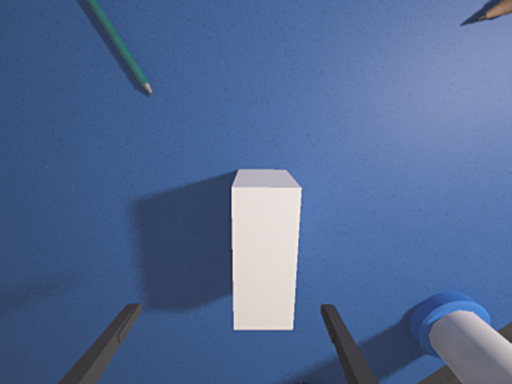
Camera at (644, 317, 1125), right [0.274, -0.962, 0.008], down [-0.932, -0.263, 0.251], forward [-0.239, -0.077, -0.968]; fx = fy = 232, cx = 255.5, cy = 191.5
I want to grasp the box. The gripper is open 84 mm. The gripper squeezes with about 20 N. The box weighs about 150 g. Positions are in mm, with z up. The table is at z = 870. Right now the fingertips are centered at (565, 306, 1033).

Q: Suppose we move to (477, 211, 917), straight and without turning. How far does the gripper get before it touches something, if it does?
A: About 115 mm
